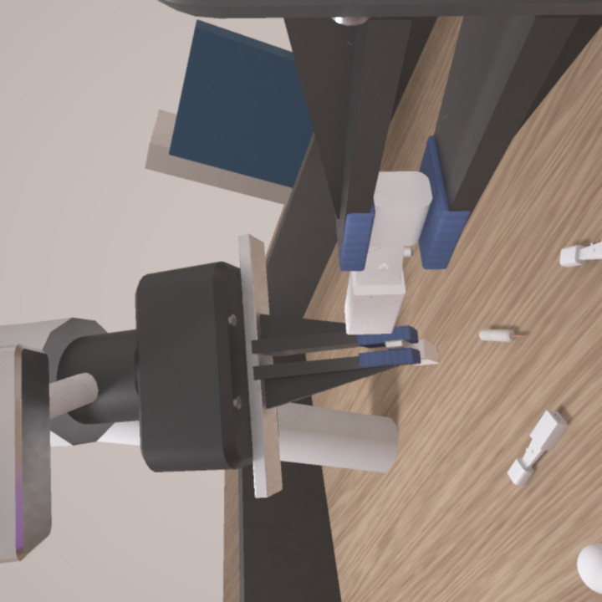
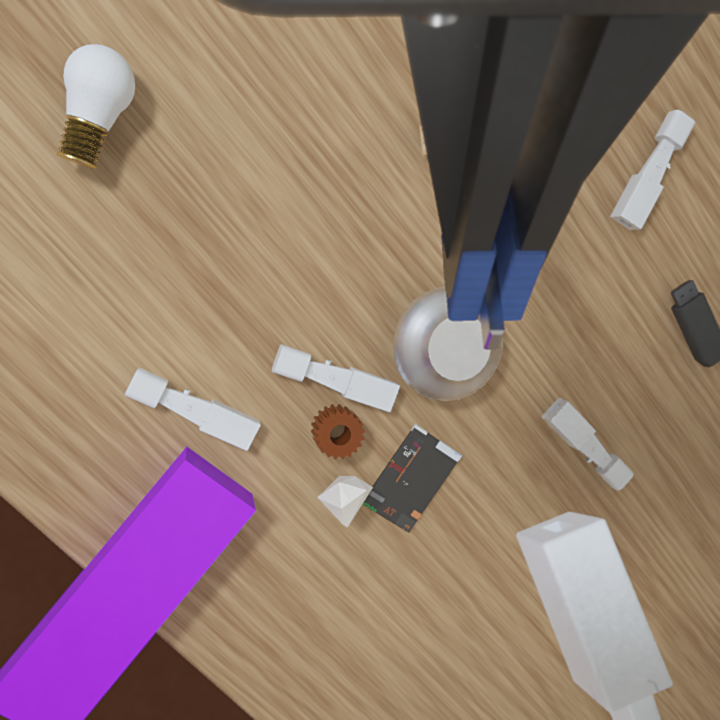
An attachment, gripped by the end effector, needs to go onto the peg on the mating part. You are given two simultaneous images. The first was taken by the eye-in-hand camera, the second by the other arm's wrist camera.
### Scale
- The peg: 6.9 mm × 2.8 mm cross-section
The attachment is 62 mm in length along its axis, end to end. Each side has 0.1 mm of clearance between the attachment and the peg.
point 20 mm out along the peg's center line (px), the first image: x=384, y=340
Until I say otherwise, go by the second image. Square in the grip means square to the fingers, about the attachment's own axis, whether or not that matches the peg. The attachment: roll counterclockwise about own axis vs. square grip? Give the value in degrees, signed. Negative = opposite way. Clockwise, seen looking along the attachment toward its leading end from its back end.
0
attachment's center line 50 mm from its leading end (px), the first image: x=391, y=223
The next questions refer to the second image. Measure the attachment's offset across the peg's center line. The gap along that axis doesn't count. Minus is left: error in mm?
6.4 mm
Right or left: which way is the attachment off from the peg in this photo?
It's off to the right.
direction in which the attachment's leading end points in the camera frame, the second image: [-0.35, -0.93, 0.11]
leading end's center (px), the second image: x=557, y=526
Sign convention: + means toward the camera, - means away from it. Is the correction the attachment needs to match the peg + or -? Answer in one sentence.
The correction is -.
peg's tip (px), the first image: x=393, y=344
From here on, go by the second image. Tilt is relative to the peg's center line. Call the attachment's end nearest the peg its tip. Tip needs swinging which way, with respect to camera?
Away from the camera.
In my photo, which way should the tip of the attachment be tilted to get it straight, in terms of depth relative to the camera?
Away from the camera
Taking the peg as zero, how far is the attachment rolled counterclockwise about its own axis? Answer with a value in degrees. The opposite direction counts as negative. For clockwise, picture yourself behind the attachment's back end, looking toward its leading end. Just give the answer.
0
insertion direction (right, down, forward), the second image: [-0.01, -0.89, 0.46]
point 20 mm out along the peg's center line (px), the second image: x=506, y=444
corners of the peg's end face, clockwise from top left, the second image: x=492, y=334, x=501, y=334, x=496, y=349, x=486, y=349
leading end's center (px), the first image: x=368, y=319
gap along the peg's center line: 34.7 mm
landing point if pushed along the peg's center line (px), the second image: x=529, y=335
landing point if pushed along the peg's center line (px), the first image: x=386, y=328
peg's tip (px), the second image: x=494, y=342
